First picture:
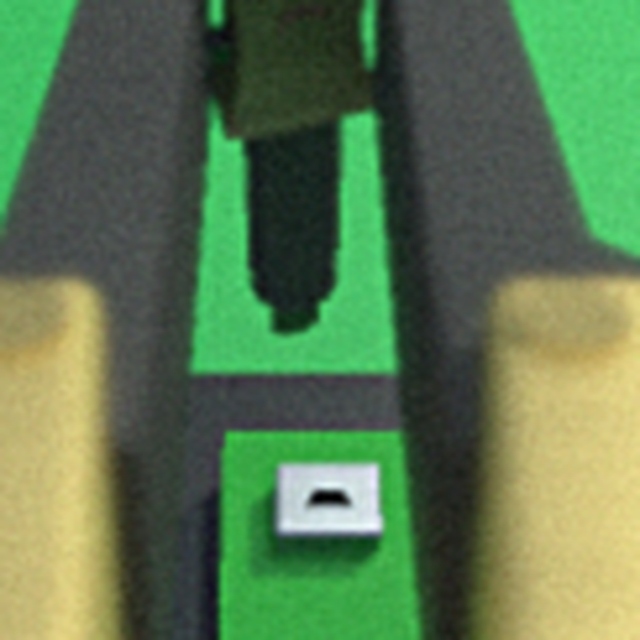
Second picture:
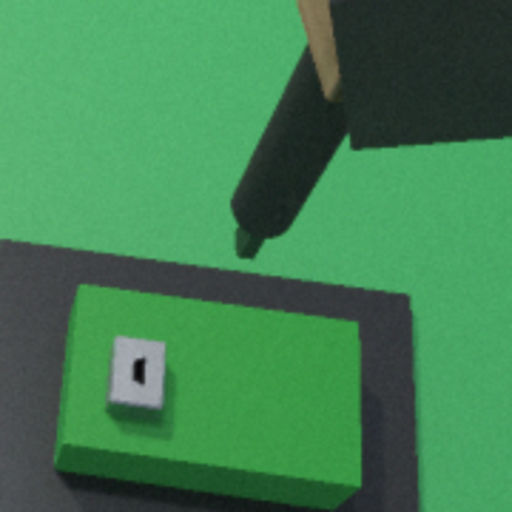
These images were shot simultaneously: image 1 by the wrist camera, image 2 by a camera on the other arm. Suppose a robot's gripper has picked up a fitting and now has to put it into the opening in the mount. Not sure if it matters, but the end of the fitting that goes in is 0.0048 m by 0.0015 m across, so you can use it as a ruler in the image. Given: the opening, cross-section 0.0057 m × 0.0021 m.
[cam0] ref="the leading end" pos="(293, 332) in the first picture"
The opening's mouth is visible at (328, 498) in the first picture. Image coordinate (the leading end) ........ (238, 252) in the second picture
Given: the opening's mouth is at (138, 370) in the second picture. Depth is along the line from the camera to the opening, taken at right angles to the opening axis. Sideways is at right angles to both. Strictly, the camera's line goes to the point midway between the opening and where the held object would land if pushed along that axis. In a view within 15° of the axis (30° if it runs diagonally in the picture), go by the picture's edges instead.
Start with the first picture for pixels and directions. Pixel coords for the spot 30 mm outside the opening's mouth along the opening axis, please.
(333, 382)

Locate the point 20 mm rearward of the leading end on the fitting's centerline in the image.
(293, 219)

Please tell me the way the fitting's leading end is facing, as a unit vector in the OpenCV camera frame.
[0.02, 0.62, 0.79]

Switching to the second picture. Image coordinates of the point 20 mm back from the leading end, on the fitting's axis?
(287, 162)

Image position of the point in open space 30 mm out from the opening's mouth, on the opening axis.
(178, 286)

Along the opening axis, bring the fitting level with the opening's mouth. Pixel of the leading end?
(160, 396)

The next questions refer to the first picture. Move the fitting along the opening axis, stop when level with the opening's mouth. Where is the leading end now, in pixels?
(294, 529)

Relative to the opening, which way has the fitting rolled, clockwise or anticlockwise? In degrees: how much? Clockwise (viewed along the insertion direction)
anticlockwise, 14 degrees

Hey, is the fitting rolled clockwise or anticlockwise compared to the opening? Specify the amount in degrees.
anticlockwise, 14 degrees

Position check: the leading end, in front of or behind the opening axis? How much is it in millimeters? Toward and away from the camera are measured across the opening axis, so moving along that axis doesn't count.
in front, 3.9 mm

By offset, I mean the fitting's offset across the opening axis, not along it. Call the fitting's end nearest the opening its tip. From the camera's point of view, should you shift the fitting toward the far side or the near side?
The far side
